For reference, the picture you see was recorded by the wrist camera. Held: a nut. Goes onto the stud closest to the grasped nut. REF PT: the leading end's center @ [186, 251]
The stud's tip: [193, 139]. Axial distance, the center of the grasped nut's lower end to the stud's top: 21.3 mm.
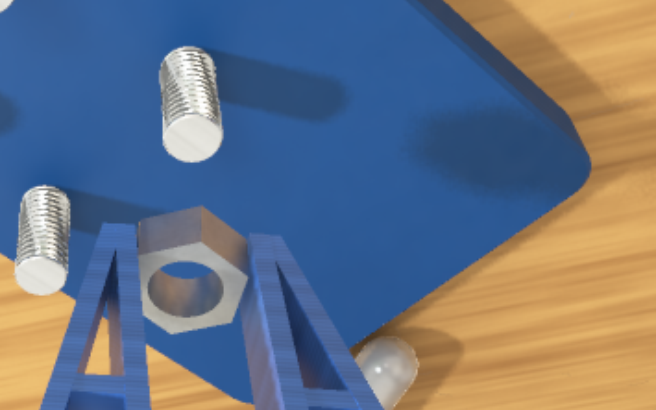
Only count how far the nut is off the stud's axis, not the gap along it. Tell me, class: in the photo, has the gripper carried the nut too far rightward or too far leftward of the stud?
It has carried it too far leftward.
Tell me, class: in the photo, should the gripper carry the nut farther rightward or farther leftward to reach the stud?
It should carry it farther rightward.
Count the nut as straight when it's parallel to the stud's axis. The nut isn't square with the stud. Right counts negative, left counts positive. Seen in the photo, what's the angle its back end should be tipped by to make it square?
-4°
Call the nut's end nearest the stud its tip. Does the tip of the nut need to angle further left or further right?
Further left
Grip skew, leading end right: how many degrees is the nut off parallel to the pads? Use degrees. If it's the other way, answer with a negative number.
6
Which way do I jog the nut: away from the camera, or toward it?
toward
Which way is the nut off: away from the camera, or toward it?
away
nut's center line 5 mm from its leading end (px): [185, 279]
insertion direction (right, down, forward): [0.04, -0.68, 0.73]
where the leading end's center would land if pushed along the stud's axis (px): [179, 146]
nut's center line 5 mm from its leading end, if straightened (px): [188, 279]
